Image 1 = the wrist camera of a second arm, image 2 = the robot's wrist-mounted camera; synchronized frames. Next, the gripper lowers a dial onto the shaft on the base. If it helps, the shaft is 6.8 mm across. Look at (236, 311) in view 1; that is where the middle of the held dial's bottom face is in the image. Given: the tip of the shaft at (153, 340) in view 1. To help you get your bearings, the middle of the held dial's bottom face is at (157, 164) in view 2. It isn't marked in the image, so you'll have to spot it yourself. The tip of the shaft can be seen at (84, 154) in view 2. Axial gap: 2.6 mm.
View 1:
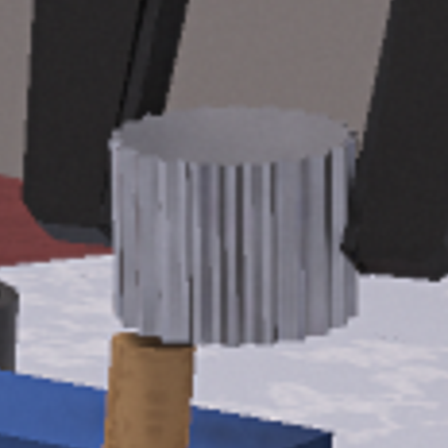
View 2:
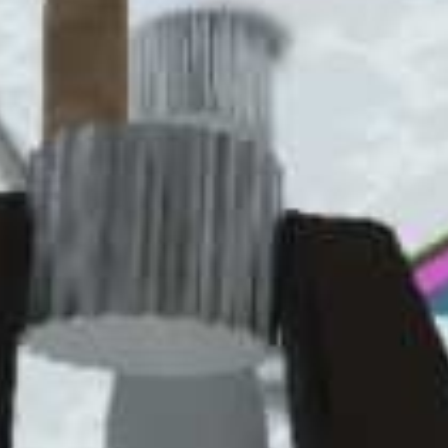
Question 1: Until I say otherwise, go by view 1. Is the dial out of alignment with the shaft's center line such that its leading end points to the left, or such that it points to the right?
Right
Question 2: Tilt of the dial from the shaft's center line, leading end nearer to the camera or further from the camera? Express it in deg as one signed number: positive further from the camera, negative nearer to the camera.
+6.6
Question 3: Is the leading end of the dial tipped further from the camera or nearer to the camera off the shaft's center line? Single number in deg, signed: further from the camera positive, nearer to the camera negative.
+6.6
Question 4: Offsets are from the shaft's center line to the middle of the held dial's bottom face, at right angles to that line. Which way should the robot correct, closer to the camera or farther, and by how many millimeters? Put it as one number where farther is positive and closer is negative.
-1.6 mm
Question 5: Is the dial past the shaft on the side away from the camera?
Yes
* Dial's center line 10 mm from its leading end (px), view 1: (234, 189)
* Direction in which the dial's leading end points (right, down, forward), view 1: [0.00, 0.93, 0.38]
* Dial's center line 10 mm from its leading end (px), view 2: (150, 290)
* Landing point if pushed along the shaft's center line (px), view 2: (157, 134)
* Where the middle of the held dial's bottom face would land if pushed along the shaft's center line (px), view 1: (233, 343)
